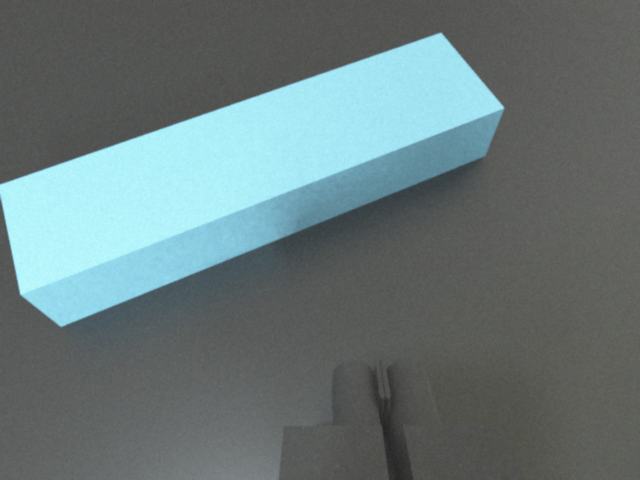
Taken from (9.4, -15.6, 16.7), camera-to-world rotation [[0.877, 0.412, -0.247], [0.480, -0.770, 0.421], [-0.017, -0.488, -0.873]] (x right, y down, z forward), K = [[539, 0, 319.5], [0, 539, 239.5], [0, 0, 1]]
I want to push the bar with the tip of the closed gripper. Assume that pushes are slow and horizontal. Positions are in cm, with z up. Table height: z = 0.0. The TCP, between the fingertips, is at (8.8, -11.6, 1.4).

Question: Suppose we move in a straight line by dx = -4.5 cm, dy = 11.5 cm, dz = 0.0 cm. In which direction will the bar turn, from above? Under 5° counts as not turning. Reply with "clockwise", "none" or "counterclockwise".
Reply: counterclockwise
